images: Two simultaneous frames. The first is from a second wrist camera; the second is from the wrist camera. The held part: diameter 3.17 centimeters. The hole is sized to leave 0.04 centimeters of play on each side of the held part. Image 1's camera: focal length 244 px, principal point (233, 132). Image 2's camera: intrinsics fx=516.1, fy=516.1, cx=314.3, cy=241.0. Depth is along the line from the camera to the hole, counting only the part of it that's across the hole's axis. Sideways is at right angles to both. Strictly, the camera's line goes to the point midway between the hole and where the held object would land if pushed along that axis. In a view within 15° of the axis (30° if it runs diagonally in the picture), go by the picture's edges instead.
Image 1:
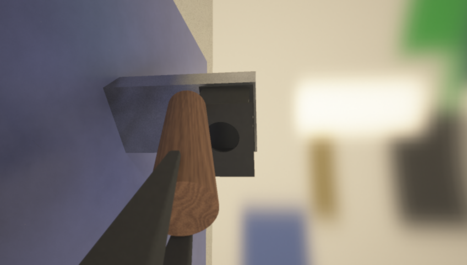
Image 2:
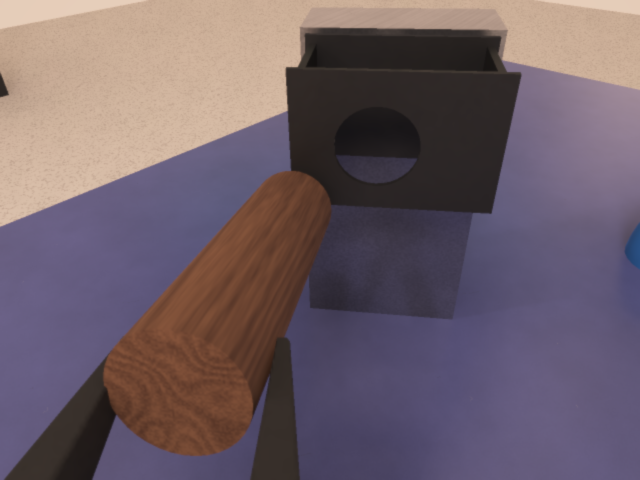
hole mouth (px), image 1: (221, 137)
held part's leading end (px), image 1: (187, 108)
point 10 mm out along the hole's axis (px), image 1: (220, 143)
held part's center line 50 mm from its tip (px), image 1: (185, 137)
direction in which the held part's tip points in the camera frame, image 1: [-0.15, -0.47, 0.87]
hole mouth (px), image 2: (376, 148)
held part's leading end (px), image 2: (292, 208)
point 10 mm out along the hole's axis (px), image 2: (375, 160)
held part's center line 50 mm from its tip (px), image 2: (260, 260)
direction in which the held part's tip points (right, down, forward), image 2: [0.16, -0.38, 0.91]
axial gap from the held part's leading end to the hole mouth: 5.1 mm
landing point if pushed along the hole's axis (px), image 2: (294, 202)
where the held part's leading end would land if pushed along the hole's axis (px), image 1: (188, 106)
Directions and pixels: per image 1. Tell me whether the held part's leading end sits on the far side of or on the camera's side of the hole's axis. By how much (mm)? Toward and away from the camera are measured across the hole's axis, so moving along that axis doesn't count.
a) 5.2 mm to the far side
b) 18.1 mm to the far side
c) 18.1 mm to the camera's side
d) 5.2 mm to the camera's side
c
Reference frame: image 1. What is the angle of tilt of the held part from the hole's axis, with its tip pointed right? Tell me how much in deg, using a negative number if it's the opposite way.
-11.5
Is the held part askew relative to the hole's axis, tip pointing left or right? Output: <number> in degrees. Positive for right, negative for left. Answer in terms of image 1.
-11.5
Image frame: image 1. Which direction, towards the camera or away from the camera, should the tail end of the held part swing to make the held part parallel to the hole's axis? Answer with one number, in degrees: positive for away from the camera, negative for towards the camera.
7.2
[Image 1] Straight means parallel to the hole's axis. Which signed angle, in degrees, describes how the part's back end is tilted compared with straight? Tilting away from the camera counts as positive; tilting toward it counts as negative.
-7.2°
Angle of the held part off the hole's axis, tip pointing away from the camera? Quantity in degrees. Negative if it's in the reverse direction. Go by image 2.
13.0
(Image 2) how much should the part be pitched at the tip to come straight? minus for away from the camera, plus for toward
+13.0°
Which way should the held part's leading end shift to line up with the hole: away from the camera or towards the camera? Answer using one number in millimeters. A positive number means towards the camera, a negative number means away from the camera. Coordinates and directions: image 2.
31.6
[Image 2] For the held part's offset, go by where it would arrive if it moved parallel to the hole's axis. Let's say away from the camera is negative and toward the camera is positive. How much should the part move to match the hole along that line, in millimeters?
+31.6 mm
